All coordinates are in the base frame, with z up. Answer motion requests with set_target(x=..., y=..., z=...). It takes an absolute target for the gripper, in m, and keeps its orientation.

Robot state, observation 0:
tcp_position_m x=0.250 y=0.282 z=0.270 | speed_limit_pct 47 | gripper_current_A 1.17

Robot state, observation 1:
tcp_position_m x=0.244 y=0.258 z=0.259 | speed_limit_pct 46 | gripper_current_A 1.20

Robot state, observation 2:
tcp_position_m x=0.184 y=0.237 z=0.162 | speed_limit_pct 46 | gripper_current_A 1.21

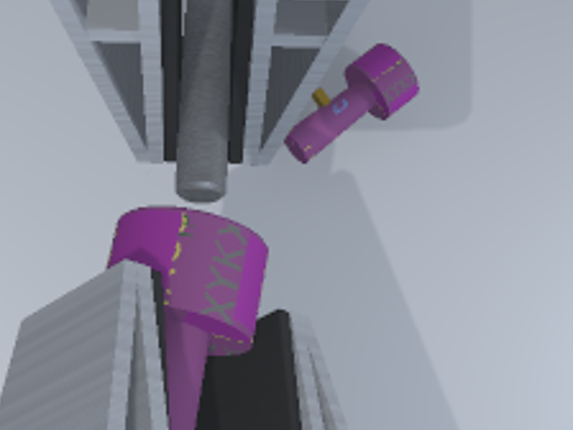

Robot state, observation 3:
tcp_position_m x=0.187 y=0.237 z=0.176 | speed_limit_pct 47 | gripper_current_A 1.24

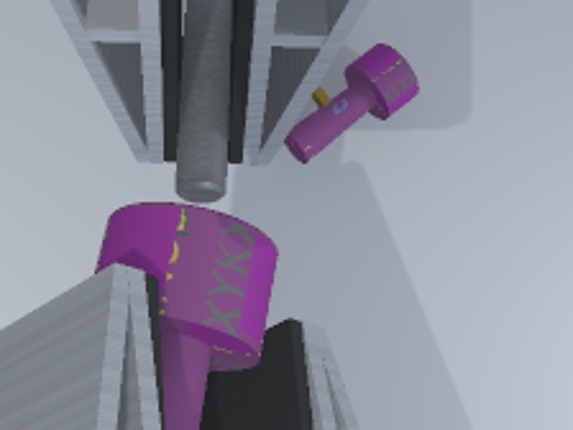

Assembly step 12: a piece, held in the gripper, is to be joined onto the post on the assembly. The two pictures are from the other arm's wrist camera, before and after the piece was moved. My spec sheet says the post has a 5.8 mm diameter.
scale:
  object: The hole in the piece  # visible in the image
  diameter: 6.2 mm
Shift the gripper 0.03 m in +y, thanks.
set_target(x=0.187, y=0.267, z=0.176)
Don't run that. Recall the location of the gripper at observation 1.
x=0.244 y=0.258 z=0.259
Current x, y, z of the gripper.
x=0.187 y=0.237 z=0.176
